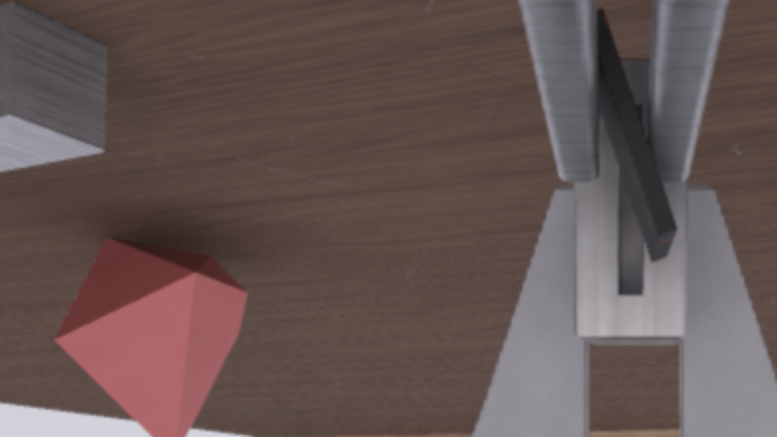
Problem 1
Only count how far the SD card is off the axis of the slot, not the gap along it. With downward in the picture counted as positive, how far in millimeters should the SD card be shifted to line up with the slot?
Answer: +3 mm

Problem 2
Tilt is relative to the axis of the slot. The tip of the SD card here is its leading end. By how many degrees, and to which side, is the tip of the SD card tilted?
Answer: 2° to the left

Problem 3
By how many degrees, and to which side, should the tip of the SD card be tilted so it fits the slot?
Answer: 2° to the right

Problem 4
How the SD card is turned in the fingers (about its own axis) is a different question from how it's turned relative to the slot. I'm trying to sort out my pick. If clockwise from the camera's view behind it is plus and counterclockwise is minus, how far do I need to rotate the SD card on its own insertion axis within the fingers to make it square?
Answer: 19°

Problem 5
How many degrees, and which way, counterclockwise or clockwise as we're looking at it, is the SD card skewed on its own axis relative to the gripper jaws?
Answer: 19 degrees counterclockwise

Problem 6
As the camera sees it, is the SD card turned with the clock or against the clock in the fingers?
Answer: against

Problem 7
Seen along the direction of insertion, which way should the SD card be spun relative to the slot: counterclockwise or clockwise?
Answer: It should be spun clockwise.

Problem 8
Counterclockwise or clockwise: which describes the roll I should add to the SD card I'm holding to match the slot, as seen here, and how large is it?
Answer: Clockwise, 19°.
